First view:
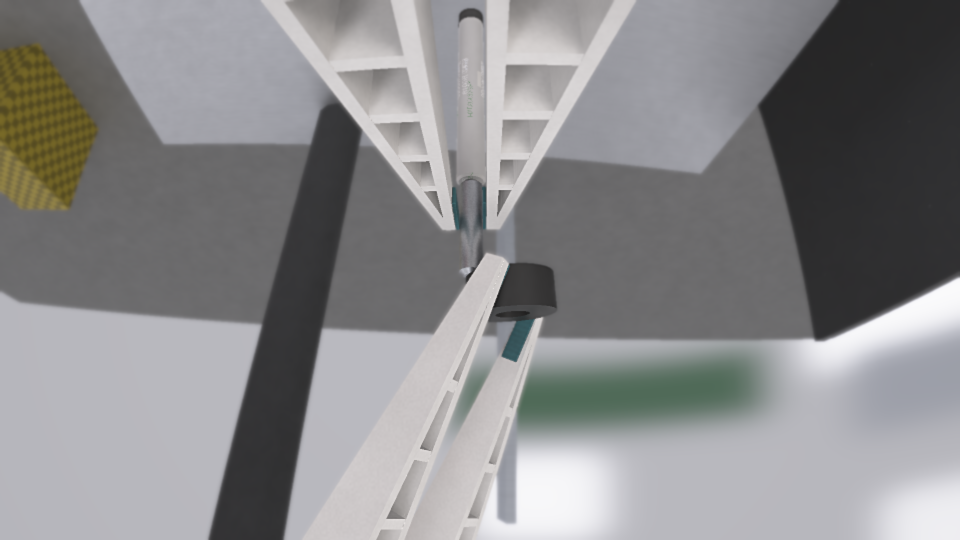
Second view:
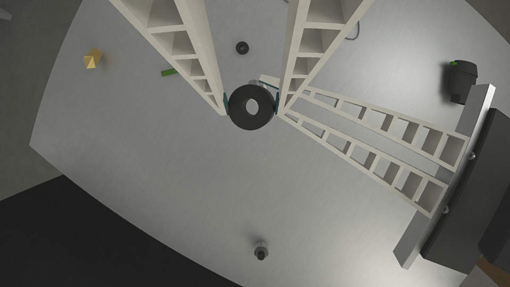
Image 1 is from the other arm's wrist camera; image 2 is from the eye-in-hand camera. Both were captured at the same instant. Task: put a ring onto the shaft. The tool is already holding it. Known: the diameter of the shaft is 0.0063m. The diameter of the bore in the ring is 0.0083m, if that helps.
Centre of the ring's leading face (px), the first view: x=509, y=274
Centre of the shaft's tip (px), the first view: x=471, y=276
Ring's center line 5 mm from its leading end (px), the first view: x=511, y=294
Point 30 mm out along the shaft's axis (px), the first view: x=472, y=395
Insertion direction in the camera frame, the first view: [-0.01, -0.93, 0.38]
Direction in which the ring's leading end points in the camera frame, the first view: [-0.06, -0.96, 0.26]
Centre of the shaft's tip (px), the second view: x=253, y=85
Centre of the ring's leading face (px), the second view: x=254, y=106
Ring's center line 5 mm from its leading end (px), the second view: x=251, y=106
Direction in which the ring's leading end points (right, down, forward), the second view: [0.20, -0.17, 0.96]
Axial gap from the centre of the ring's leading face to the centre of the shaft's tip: 1.5 mm
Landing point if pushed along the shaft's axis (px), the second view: x=254, y=106
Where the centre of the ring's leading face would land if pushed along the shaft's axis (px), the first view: x=509, y=268
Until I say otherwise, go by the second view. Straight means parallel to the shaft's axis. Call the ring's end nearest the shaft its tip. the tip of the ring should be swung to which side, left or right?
left
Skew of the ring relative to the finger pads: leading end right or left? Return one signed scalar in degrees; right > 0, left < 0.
+11
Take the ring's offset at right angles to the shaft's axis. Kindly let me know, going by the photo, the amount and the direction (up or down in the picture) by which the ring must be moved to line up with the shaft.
Up, 10.4 mm
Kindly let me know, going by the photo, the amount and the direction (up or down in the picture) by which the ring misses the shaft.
Down, 10.4 mm
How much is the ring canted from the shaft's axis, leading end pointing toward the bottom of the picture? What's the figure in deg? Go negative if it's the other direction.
0
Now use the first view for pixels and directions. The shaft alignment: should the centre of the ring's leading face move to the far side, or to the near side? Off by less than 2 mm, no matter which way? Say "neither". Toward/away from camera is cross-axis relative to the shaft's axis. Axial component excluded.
Far side
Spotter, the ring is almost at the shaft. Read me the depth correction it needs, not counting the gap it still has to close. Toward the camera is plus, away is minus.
-4.4 mm
